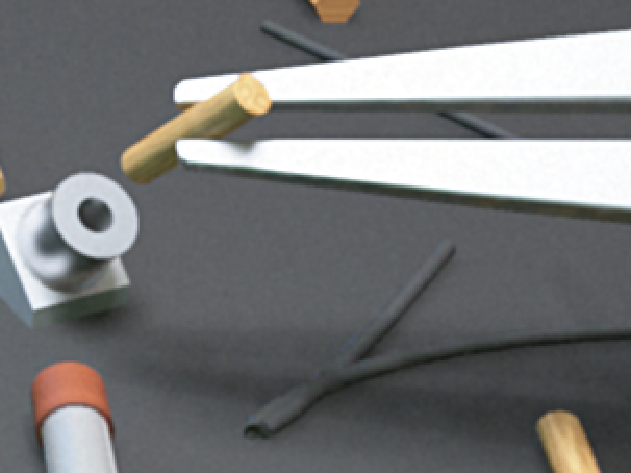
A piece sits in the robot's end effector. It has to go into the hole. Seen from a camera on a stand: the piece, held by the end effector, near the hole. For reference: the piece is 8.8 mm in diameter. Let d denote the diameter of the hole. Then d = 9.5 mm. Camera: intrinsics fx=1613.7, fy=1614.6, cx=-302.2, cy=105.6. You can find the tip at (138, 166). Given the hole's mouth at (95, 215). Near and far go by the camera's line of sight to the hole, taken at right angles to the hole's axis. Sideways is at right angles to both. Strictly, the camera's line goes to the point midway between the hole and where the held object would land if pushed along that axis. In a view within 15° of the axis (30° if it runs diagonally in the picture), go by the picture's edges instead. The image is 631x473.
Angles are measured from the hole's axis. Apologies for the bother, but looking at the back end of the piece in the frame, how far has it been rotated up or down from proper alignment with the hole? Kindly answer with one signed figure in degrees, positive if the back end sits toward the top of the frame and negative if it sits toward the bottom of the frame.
-5.9°

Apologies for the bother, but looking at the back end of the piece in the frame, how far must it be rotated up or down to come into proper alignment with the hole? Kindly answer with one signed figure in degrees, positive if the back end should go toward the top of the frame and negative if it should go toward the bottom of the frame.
+5.9°

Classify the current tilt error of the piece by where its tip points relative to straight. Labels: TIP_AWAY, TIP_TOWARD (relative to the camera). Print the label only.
TIP_TOWARD

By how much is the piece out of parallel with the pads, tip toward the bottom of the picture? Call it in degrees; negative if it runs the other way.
-1.4

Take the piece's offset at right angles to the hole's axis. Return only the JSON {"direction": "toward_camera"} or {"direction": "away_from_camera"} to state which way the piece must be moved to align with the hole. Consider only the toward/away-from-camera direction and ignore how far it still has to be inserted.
{"direction": "away_from_camera"}

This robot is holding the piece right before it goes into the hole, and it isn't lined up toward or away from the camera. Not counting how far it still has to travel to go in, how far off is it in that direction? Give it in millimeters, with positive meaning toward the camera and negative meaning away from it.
+3 mm
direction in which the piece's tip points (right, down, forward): [-0.32, 0.39, 0.86]
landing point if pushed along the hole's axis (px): (81, 217)
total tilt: 7.5 deg
